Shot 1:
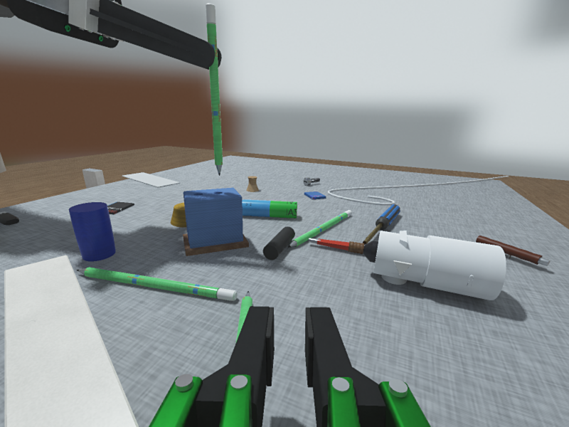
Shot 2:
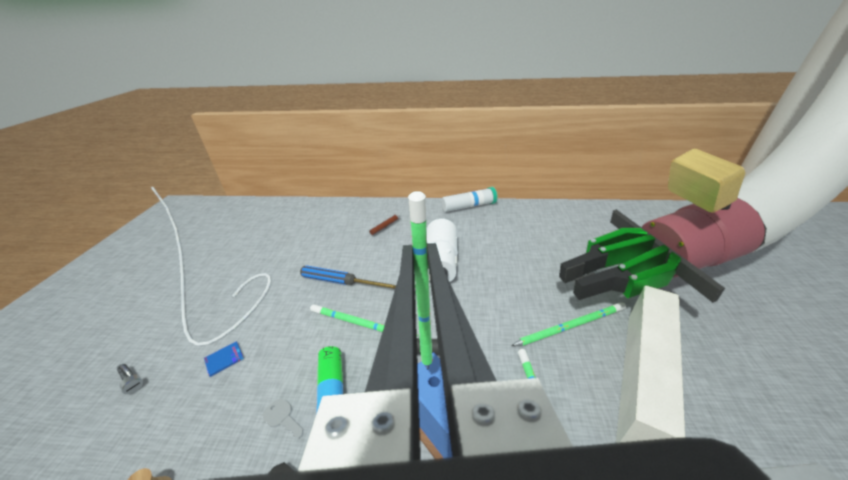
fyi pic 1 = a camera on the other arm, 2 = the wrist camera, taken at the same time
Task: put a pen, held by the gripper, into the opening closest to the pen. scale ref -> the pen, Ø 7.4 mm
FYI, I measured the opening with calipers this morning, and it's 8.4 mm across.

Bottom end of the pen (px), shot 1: (219, 175)
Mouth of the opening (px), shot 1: (218, 192)
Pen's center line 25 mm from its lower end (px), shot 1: (218, 149)
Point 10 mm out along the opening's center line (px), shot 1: (218, 182)
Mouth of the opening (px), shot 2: (434, 380)
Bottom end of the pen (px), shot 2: (427, 369)
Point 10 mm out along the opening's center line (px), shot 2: (433, 373)
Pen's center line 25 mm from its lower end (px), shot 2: (426, 347)
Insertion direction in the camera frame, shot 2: [0.04, 0.80, 0.59]
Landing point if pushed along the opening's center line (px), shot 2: (428, 381)
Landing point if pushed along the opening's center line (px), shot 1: (220, 191)
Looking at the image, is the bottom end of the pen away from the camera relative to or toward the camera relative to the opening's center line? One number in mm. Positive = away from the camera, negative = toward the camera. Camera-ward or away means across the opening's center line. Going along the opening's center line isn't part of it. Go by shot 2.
-0.4
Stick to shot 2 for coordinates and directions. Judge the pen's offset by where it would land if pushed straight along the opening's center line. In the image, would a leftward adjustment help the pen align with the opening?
No
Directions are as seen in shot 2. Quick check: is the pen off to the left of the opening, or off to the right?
It's off to the left.
